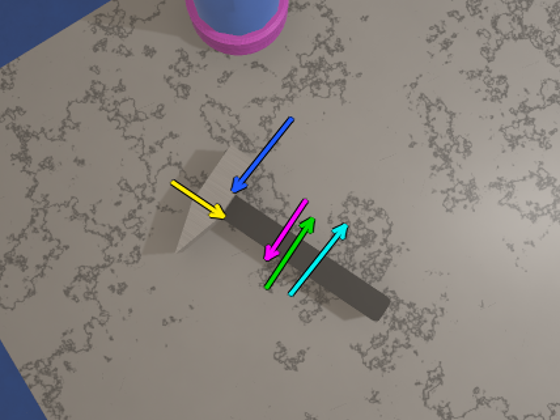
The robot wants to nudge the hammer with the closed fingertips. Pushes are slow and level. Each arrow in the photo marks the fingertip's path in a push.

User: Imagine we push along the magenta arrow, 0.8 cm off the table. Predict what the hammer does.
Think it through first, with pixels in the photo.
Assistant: The push goes from [305, 201] to [266, 258].
In the photo, it goes mostly down.
The center of mass is at [226, 200].
The push's line passes right of the center of mass.
Pushing down, right of the center of mass, turns it clockwise.
Answer: It slides, and turns clockwise by about 35° (seen from above).
